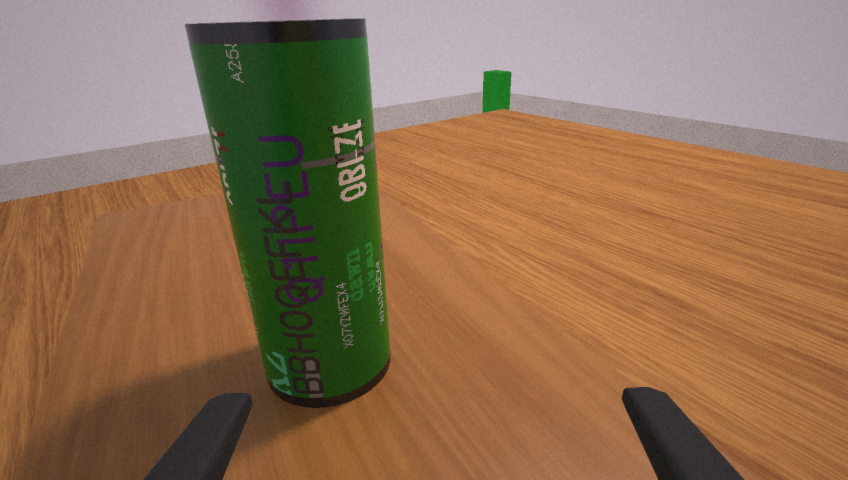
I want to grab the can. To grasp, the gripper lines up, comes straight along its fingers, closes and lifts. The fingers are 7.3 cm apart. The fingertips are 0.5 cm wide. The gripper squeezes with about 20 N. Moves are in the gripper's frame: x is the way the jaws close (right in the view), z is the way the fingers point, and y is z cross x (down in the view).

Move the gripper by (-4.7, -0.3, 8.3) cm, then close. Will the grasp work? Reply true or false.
true

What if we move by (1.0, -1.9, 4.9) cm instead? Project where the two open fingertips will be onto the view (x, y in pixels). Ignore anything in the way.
(337, 215) and (604, 209)

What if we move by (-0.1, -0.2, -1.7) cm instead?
(208, 472) and (660, 467)

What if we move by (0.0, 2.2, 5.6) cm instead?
(322, 322) and (546, 318)

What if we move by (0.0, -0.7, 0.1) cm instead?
(247, 366) and (625, 361)
